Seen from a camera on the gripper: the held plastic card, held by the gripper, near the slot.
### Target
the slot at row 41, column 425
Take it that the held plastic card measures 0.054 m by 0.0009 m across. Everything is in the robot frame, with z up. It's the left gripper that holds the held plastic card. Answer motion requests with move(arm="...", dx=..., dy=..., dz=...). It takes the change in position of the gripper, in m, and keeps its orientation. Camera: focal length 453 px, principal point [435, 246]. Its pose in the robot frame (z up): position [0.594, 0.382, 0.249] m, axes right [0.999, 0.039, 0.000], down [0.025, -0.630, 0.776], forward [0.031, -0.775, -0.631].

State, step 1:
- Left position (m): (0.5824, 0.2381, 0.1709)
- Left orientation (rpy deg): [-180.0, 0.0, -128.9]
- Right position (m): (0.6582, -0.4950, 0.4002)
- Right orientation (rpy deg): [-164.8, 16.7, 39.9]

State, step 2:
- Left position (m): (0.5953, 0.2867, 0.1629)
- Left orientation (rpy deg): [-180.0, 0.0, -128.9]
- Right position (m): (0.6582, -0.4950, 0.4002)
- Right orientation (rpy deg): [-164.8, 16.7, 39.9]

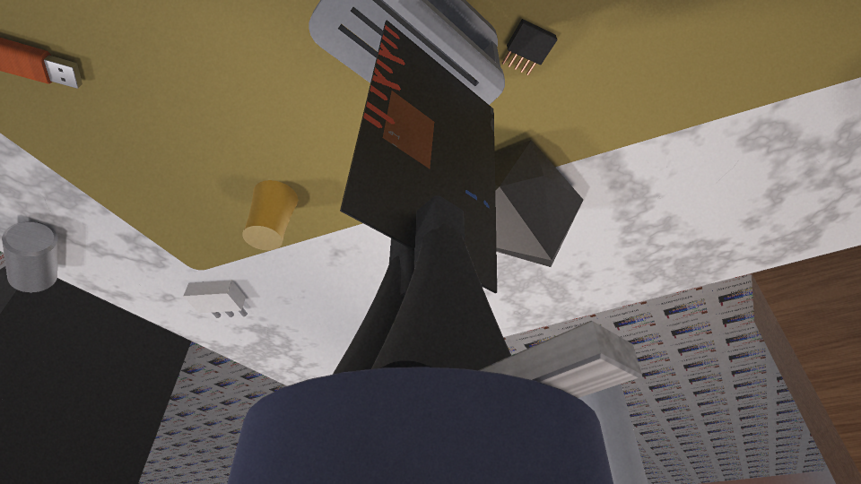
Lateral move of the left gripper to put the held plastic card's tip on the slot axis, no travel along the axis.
move(arm="left", dx=-0.0070, dy=0.0054, dz=0.0000)
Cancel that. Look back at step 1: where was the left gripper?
(0.5824, 0.2381, 0.1709)
